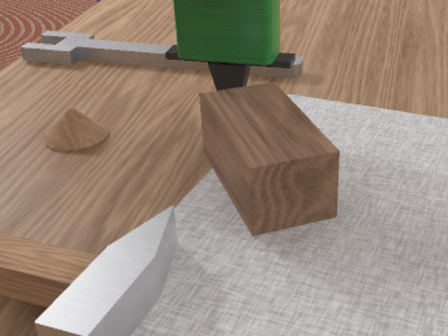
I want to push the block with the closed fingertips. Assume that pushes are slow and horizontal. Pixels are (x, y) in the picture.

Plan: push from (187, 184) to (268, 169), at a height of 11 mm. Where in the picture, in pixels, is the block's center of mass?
(264, 152)

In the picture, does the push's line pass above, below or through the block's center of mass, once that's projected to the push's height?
Through it

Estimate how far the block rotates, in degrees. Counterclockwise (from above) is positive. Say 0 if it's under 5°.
0
